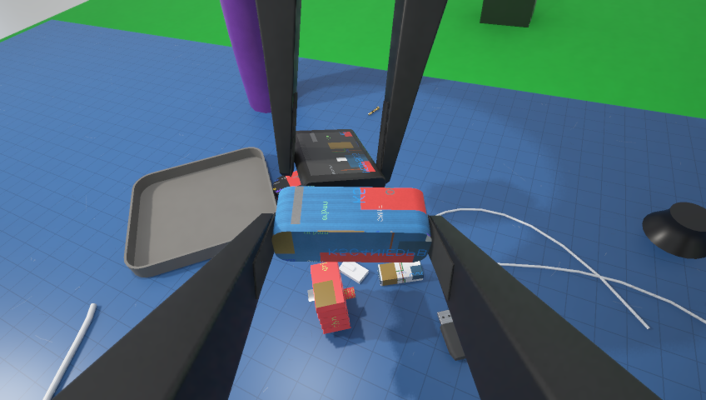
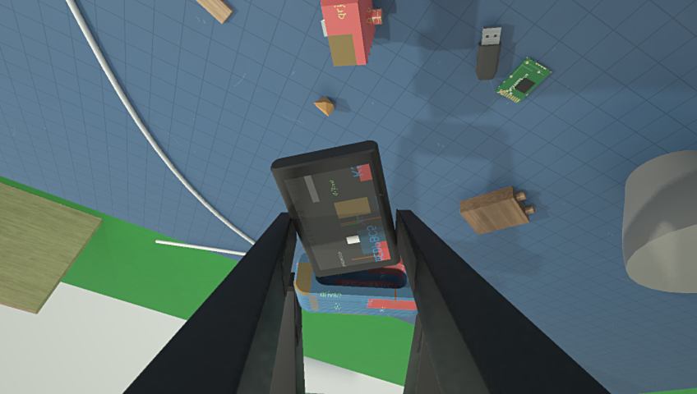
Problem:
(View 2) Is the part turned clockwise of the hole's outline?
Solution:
No.

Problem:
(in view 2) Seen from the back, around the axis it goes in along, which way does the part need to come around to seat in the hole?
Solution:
Clockwise

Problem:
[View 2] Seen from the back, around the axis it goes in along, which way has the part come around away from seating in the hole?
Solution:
Counterclockwise

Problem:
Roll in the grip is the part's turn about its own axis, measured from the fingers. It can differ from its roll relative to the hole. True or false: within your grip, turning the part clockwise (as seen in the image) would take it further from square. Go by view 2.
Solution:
True

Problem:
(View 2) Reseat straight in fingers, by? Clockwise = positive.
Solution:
-2°

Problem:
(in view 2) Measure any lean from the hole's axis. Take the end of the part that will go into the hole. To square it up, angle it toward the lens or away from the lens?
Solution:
Away from the lens

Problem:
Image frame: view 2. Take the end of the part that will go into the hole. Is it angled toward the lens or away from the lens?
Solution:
Toward the lens

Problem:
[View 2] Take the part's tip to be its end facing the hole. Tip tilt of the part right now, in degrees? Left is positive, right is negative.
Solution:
-15°

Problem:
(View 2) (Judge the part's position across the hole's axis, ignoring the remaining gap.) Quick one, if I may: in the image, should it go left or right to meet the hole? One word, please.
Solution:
right
